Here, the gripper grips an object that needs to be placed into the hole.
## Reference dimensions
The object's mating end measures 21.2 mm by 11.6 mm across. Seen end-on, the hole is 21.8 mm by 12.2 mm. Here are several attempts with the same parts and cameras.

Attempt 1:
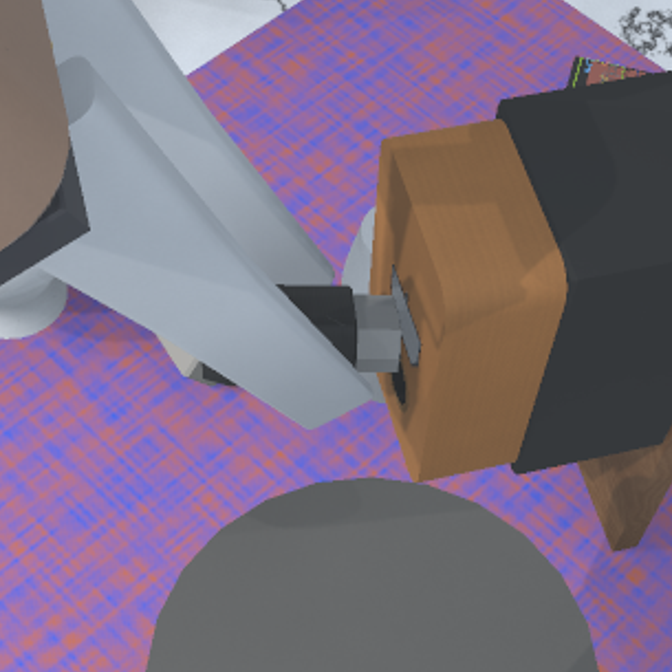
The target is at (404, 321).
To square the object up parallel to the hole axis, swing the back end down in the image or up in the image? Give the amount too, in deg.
11° down

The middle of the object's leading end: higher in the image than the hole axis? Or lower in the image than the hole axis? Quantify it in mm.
2.9 mm lower

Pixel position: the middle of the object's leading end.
(396, 335)

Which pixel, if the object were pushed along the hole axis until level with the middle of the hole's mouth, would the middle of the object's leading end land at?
(409, 333)

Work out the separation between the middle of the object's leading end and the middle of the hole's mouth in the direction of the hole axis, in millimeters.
3.0

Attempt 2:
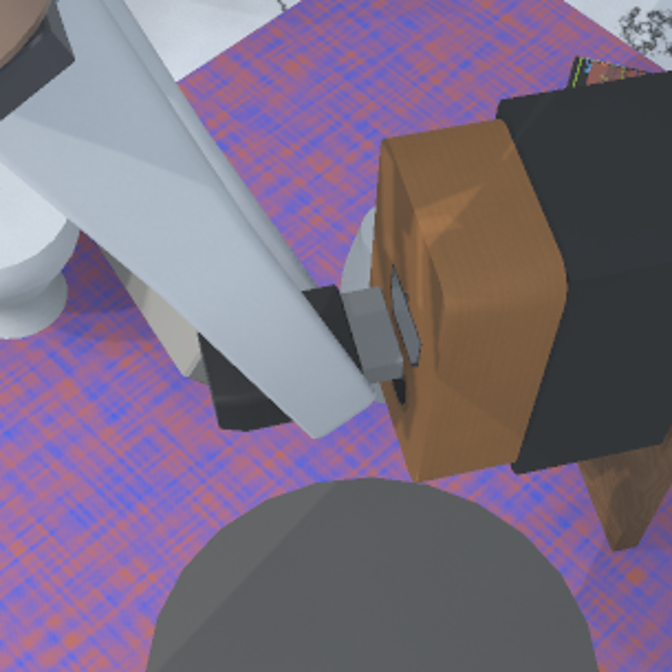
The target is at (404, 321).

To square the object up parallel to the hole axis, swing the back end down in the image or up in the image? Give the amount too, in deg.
1° up

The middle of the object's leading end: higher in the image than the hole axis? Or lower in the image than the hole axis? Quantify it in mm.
2.9 mm lower

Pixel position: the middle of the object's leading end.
(391, 336)

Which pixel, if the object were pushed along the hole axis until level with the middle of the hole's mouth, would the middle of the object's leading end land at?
(403, 334)

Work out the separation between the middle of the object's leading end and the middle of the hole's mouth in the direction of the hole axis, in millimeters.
2.9

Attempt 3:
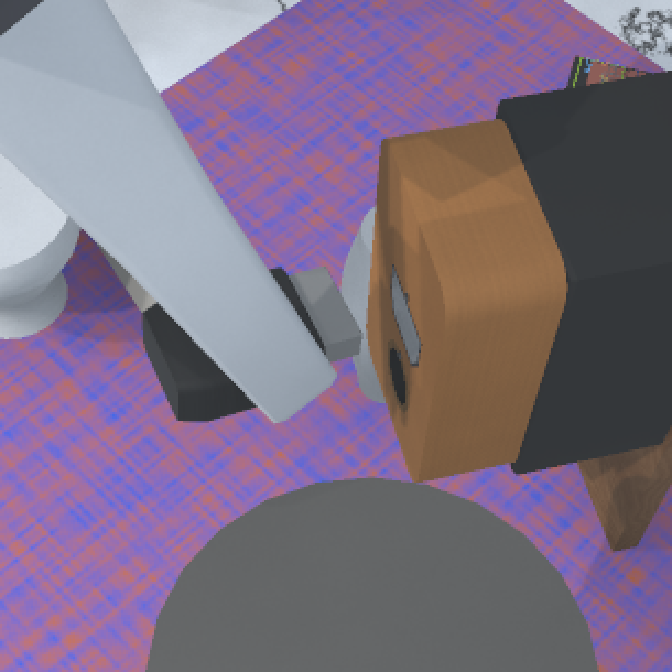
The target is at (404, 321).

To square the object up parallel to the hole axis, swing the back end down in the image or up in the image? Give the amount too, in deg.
4° up

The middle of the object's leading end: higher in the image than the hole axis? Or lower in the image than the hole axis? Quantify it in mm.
3.8 mm higher

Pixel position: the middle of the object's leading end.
(341, 316)

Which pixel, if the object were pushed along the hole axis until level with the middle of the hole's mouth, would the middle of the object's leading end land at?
(400, 305)

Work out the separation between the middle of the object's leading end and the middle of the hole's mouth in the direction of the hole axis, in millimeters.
14.1

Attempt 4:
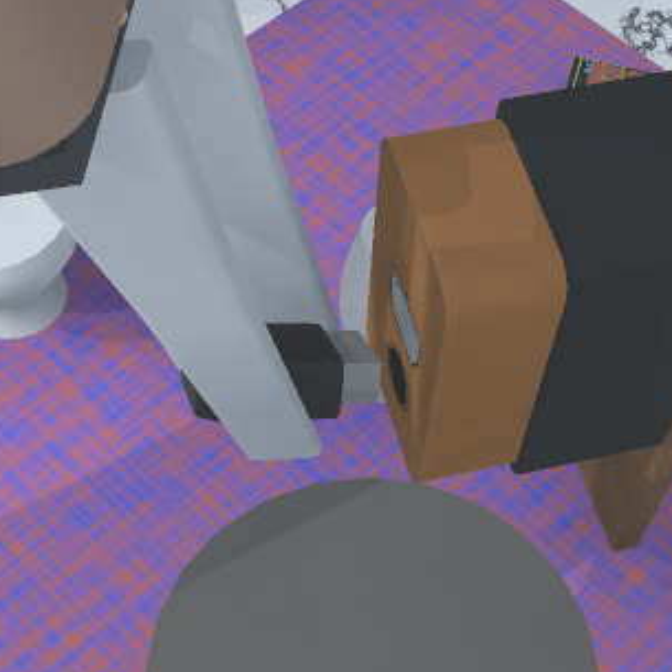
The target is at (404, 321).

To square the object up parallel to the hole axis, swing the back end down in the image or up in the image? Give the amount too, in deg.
9° down

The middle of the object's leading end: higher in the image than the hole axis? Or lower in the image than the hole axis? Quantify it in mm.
9.2 mm lower

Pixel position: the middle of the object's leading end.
(368, 368)

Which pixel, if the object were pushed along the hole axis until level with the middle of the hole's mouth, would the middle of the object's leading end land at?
(398, 362)

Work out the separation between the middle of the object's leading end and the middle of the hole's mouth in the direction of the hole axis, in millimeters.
7.5

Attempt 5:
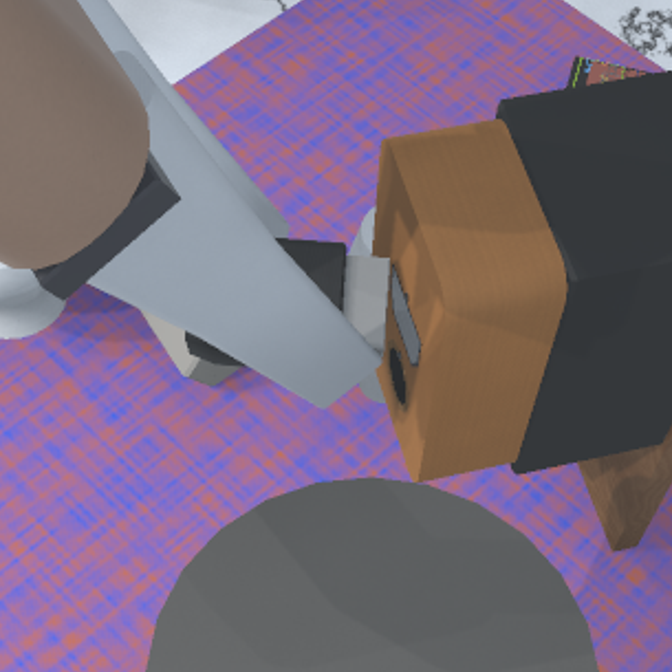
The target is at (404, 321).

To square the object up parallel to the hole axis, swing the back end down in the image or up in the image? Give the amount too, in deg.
15° down

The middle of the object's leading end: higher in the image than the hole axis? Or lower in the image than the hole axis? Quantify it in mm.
2.7 mm higher

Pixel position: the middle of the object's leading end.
(385, 312)

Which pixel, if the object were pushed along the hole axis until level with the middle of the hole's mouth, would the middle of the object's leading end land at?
(407, 308)

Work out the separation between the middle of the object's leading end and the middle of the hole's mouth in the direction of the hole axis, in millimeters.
5.1

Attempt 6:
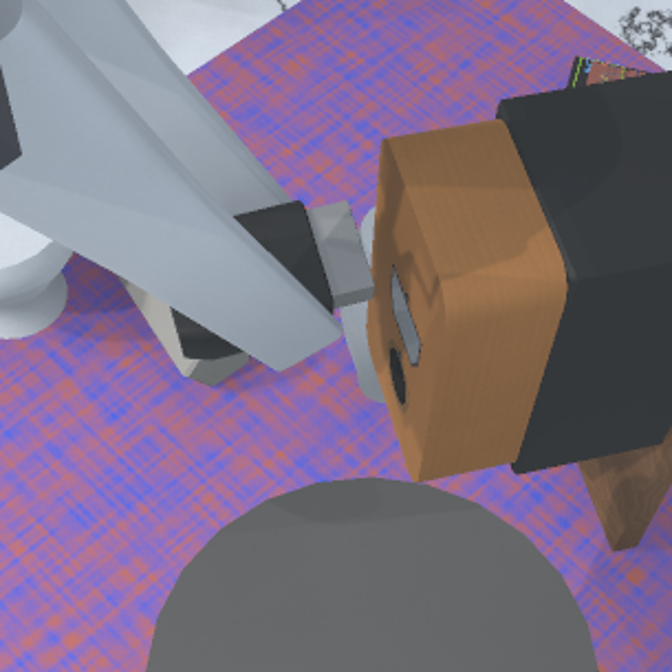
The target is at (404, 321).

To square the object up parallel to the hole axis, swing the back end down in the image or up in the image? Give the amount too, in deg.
3° up

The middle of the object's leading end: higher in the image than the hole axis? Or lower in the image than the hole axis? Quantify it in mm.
16.4 mm higher

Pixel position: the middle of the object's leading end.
(360, 254)

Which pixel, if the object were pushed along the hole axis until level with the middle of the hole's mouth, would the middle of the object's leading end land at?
(396, 247)

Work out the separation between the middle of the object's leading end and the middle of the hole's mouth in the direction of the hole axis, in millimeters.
8.5

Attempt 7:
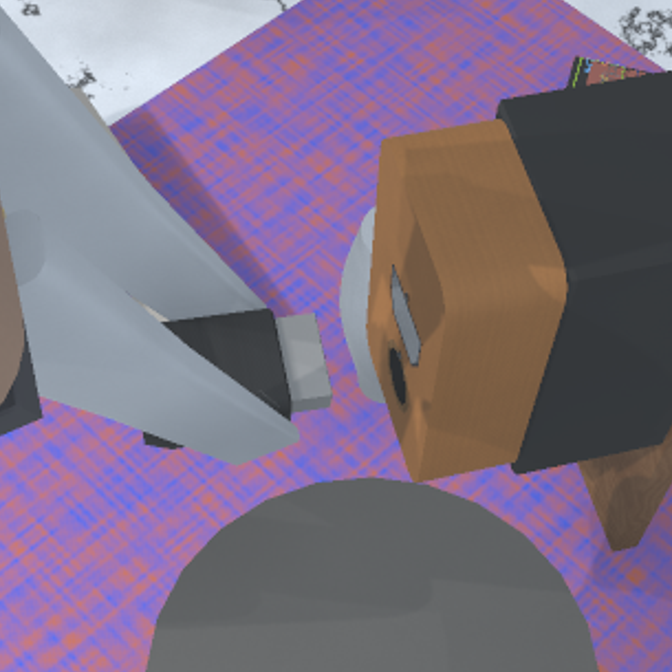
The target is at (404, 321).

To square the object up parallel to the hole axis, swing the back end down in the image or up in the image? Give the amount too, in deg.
3° down

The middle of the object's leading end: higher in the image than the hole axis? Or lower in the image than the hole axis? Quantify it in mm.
6.1 mm lower

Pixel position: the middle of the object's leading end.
(322, 364)

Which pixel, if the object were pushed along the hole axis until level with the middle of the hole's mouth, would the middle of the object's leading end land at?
(402, 348)

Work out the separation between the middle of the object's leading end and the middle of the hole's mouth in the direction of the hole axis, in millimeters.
19.7

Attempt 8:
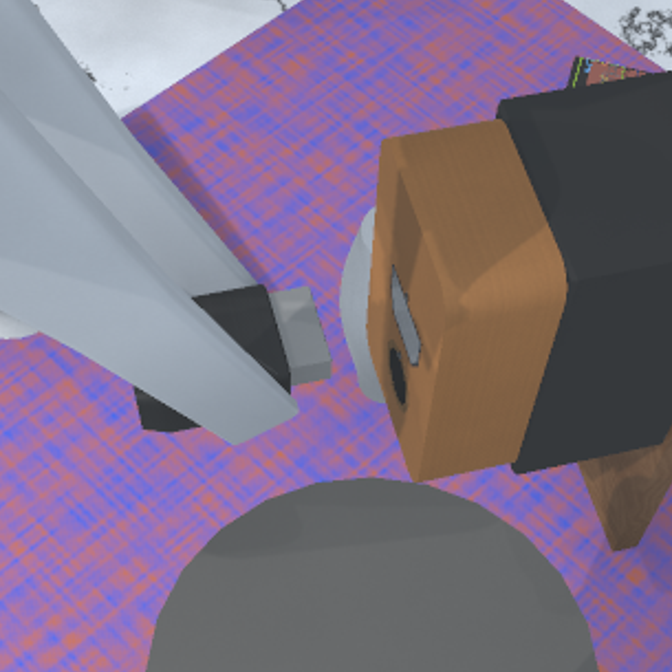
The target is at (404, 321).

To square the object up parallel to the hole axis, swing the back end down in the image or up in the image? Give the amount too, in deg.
0°

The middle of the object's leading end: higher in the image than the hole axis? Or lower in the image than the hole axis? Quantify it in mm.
0.0 mm

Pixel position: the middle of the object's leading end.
(320, 337)

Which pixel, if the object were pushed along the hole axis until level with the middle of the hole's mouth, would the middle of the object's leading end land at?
(404, 321)

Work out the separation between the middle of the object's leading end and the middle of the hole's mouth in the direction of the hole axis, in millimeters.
20.1
